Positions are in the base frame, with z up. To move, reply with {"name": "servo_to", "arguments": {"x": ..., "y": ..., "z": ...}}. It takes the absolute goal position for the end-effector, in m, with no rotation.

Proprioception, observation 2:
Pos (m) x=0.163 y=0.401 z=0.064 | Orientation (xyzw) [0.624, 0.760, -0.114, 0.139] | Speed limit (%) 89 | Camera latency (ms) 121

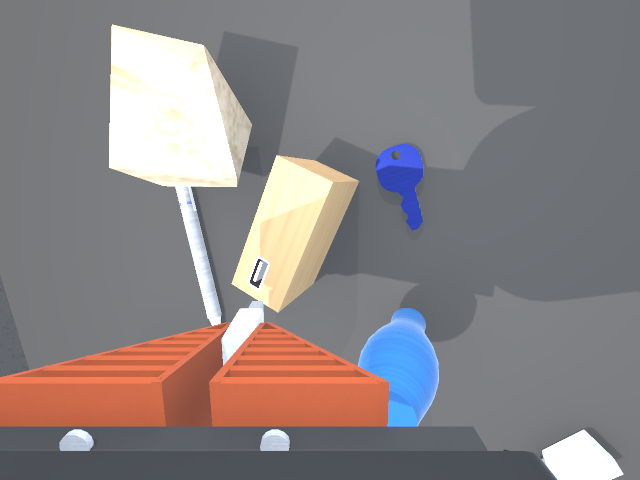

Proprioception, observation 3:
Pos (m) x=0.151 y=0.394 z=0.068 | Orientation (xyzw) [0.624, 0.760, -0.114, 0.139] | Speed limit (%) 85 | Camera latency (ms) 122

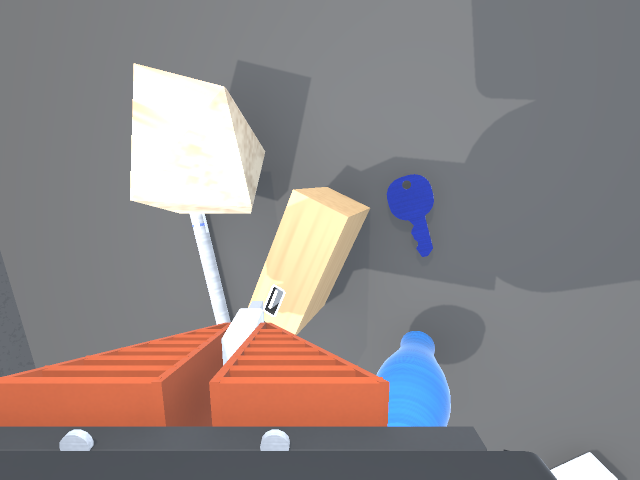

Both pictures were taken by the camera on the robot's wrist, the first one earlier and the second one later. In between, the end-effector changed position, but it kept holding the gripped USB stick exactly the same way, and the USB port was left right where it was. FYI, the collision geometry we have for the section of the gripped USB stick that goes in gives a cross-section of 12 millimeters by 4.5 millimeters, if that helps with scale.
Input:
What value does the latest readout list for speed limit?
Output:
85%
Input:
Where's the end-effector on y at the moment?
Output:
0.394
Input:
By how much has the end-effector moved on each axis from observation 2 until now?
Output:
x=-0.012 y=-0.007 z=0.004
